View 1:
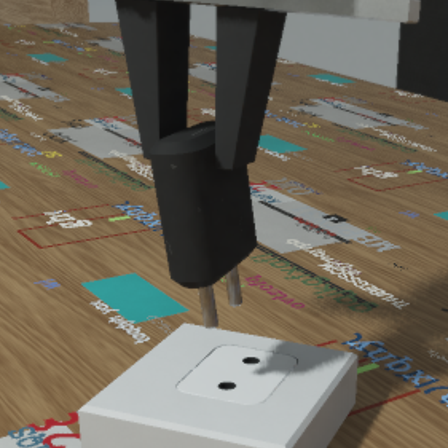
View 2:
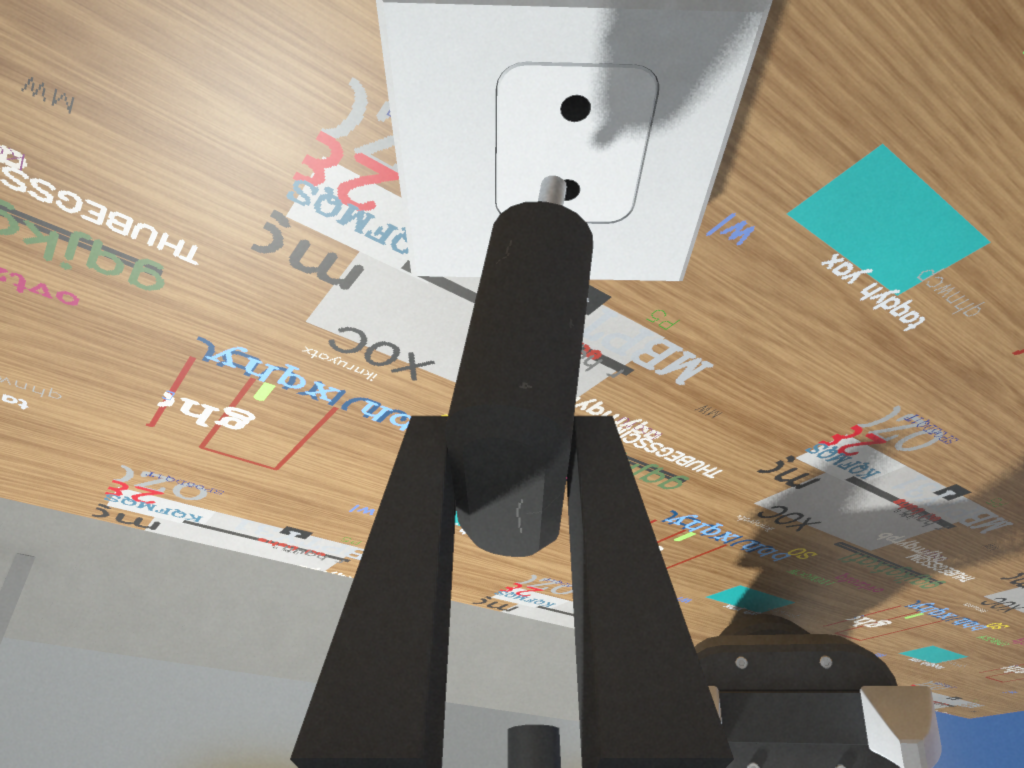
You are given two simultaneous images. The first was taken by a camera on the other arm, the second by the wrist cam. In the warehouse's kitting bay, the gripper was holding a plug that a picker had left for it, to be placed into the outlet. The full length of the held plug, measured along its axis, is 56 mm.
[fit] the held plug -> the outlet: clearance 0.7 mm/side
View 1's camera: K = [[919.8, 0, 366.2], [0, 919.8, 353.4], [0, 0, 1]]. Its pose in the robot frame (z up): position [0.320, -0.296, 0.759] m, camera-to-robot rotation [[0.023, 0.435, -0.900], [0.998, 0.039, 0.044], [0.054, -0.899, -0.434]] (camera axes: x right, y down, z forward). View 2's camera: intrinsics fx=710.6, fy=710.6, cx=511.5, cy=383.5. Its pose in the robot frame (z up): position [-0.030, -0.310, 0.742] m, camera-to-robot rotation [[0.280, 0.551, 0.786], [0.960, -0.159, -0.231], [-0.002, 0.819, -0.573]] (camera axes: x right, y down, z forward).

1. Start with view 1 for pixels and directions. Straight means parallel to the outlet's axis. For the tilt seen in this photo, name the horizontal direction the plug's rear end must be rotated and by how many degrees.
Right, 7°
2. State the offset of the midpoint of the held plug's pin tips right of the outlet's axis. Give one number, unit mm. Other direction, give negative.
-4.5
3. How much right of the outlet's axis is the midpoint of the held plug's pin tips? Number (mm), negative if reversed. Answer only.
-4.5
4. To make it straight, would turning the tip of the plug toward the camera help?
No
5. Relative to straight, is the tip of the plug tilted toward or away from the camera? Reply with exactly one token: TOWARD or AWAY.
TOWARD
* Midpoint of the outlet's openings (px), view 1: [239, 372]
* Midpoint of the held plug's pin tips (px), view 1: [224, 315]
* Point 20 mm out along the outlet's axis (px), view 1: [239, 315]
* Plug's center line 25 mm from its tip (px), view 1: [212, 237]
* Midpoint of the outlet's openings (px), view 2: [570, 151]
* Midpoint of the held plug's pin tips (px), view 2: [551, 226]
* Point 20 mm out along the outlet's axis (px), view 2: [575, 221]
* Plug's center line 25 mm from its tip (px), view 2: [533, 330]
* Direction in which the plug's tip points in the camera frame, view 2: [0.14, -0.80, 0.58]
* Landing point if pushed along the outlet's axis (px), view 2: [548, 157]
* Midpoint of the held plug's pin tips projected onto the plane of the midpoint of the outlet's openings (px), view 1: [225, 372]
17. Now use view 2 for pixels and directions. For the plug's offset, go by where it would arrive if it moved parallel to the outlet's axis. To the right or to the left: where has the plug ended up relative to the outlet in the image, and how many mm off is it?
To the left, 4.5 mm
